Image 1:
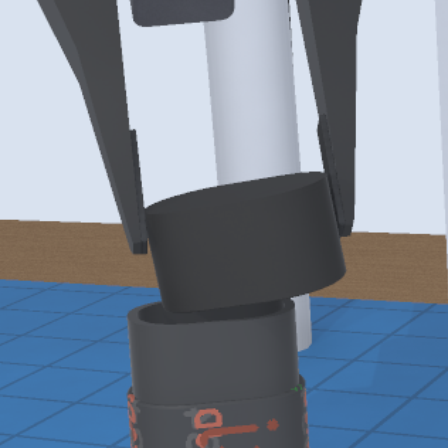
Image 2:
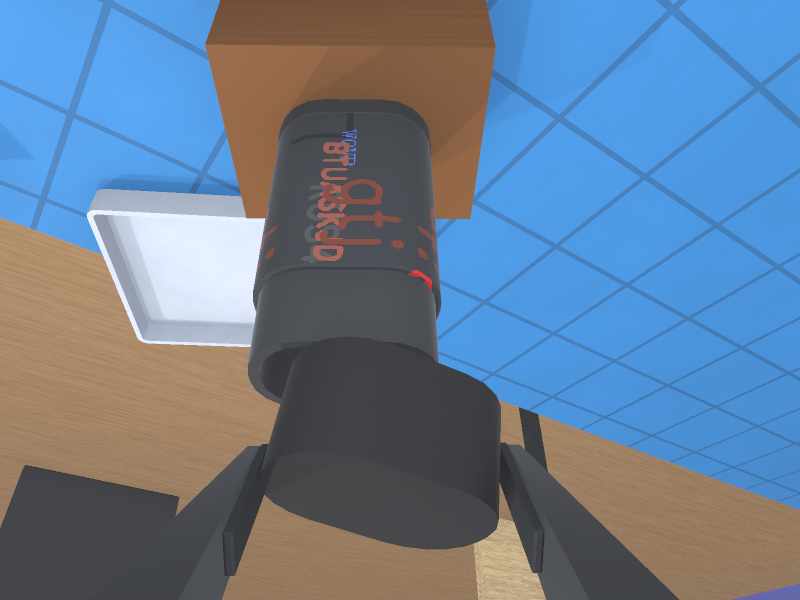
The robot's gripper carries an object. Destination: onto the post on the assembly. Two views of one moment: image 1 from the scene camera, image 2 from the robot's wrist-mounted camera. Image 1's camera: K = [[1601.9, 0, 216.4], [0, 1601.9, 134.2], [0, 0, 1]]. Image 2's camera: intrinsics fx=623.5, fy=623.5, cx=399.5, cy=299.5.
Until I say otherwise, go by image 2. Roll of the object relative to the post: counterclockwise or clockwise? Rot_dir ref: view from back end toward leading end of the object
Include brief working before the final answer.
Across its leading end, its midline runs from (294, 358) to (487, 429)
Matched to the post, that would run from (290, 382) to (502, 408)
So it's rolled about 24° clockwise
Final answer: Clockwise

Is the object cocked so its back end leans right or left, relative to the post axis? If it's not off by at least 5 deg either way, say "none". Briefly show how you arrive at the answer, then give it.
Leading end at (395, 395)
20 mm back along its center line: (382, 481)
If it were straight, that would be at (396, 484)
The difference has a component of 14.3 px left
At about 5.07 px/mm, that's 14.3 / 5.07 = 2.8 mm
Its back end leans asin(2.8 / 20) = 8° that way, so its leading end points right
Final answer: Left

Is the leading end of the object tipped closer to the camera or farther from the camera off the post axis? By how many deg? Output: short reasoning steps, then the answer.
If it were straight, the object would be seen about 60° from end-on
It's seen about 58° from end-on
Its back end leans 60 - 58 = 2° closer to the camera, so its leading end points farther from the camera
Final answer: Farther, 2 deg

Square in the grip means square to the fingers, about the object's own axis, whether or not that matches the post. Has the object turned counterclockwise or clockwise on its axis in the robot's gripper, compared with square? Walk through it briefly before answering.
Across its leading end, its midline runs from (294, 358) to (487, 429)
Square in the fingers, that would run from (290, 383) to (502, 408)
So it's rolled about 25° clockwise
Final answer: Clockwise
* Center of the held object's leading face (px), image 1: (254, 289)
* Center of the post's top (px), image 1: (210, 309)
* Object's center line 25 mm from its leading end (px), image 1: (233, 192)
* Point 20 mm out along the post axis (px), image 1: (205, 230)
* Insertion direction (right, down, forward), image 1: [0.07, 0.99, 0.13]
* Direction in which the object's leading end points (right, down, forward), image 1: [0.21, 0.97, 0.10]
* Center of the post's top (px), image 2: (344, 377)
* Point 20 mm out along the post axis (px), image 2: (340, 463)
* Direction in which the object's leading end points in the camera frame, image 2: [0.12, -0.75, 0.65]
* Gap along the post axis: 4.1 mm
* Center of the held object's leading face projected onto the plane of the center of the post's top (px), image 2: (395, 379)
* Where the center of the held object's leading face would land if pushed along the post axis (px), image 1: (255, 305)

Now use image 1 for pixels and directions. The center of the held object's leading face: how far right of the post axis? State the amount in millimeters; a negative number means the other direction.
11.2

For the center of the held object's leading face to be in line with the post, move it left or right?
Left

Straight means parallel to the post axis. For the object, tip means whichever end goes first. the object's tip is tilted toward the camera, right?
yes

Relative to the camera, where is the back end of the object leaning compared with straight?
Away from the camera
